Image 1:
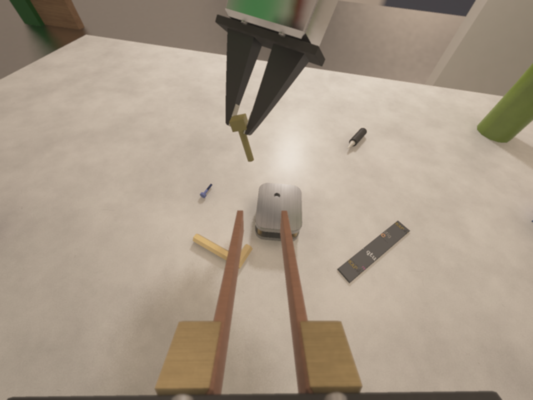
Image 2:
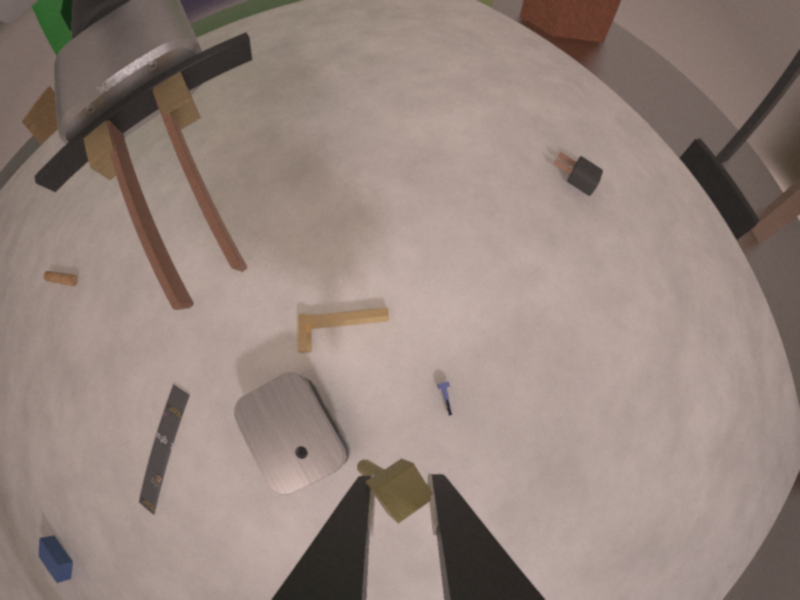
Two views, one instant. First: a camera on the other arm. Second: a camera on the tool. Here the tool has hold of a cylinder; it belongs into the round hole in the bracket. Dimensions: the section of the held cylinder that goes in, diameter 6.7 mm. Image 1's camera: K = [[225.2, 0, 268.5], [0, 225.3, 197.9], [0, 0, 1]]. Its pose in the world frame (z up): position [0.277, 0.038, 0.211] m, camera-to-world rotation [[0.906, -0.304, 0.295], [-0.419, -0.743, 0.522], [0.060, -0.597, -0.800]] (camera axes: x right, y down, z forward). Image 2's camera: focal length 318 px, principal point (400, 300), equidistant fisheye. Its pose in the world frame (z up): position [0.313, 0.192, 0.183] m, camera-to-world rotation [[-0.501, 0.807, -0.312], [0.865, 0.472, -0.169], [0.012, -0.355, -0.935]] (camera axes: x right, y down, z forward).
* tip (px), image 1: (250, 160)
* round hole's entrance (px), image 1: (277, 195)
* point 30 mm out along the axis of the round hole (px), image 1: (279, 176)
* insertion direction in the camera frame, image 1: [-0.06, 0.60, 0.80]
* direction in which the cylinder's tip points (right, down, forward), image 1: [0.21, 0.74, 0.63]
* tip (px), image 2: (364, 467)
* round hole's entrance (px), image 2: (301, 452)
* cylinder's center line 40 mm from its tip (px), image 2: (401, 490)
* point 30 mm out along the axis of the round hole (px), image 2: (280, 459)
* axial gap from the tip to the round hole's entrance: 29 mm
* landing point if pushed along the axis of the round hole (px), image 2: (370, 457)
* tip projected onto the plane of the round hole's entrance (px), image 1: (251, 179)

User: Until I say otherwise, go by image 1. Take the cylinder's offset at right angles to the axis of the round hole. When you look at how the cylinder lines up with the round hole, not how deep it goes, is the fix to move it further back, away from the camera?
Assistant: No

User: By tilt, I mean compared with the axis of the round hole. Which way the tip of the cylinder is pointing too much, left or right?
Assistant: It points too much to the right.

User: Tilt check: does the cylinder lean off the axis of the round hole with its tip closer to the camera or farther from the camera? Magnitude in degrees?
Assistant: closer, 12°

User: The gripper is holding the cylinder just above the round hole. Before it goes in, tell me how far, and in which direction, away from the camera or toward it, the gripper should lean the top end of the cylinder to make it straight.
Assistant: 12 degrees, toward the camera
